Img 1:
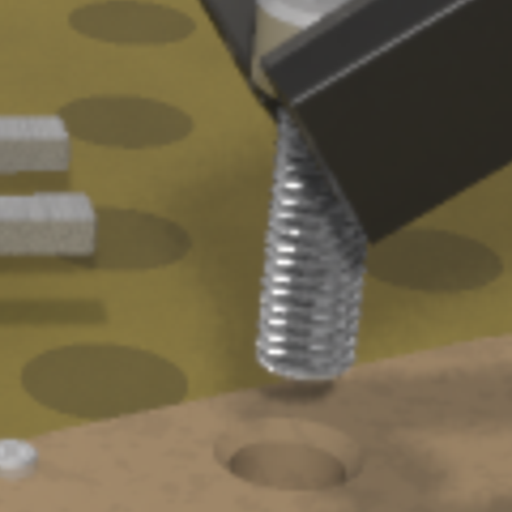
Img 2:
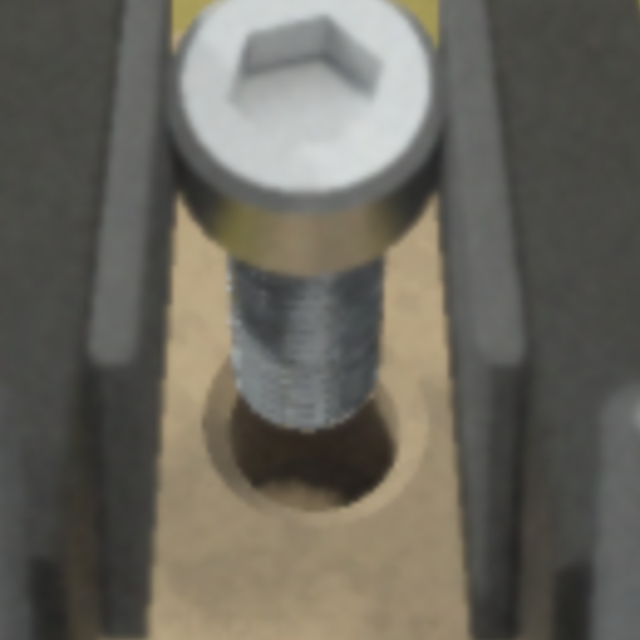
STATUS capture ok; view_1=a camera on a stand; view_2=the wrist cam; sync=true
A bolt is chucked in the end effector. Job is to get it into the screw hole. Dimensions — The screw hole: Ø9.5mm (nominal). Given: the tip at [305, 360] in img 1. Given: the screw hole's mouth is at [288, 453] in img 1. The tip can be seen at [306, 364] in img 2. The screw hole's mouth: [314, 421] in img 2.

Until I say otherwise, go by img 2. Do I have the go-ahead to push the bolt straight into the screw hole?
Yes. It's lined up and straight, so push it straight in.
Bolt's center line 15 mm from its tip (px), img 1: [323, 185]
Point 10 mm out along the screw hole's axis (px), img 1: [300, 342]
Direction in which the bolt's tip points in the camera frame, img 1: [-0.05, 0.86, 0.51]
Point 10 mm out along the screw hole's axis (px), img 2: [314, 346]
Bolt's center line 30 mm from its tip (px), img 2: [305, 84]
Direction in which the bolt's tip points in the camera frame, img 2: [0.10, 0.47, 0.88]
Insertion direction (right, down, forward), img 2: [0.10, 0.47, 0.88]
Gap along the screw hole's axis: 8.6 mm
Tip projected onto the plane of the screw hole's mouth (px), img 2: [306, 428]
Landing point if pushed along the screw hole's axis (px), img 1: [295, 455]
